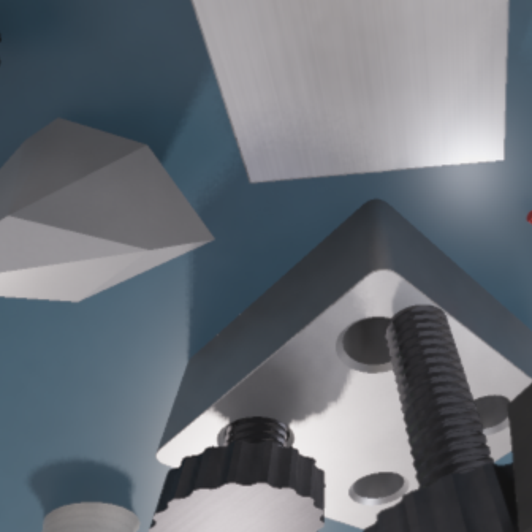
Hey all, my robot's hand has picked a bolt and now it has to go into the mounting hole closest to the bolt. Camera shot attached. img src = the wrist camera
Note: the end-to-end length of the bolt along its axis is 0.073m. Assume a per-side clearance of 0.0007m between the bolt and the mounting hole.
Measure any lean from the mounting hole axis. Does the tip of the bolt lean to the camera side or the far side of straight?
It leans to the camera side, by 7°.
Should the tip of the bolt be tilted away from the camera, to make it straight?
Yes
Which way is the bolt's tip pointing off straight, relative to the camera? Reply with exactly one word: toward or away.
toward
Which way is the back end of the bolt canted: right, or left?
It's canted right.
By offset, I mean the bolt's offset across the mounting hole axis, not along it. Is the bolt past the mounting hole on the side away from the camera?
No
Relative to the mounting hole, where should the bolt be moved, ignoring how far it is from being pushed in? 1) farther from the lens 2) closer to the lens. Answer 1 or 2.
1
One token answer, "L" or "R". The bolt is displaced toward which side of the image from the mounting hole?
R
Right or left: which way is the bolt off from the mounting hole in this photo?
It's off to the right.
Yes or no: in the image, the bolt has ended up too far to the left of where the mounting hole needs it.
No
